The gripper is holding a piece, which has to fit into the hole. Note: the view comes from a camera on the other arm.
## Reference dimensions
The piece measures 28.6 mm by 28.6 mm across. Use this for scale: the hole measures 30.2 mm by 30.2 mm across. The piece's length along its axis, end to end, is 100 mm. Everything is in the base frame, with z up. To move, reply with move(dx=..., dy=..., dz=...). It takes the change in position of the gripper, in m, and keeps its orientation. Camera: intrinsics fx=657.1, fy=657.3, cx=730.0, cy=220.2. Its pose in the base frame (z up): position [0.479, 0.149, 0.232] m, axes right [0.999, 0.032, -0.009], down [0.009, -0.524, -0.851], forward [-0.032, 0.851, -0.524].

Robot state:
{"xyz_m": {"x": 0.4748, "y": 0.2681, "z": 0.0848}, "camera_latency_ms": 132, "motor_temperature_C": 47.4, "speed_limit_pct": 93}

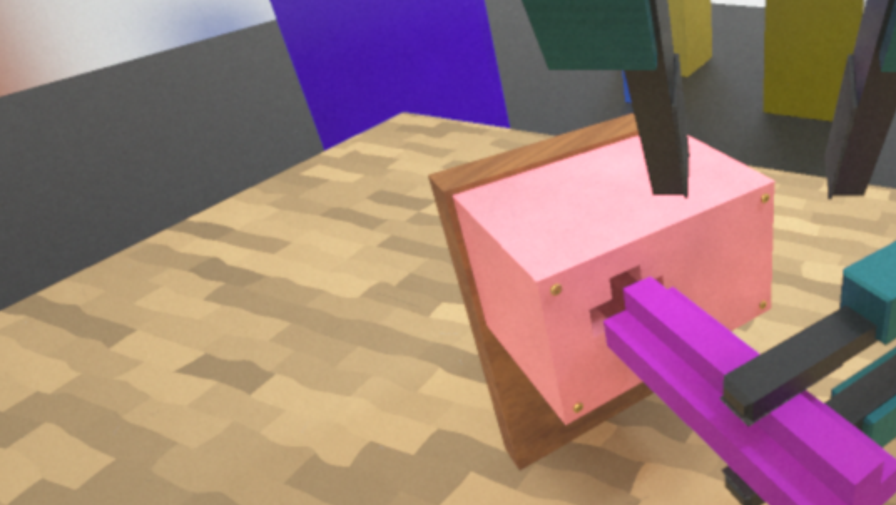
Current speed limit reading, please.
93%

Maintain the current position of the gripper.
move(dx=0.0000, dy=0.0000, dz=0.0000)

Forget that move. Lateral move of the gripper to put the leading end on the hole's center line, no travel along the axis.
move(dx=0.0000, dy=0.0000, dz=-0.0003)
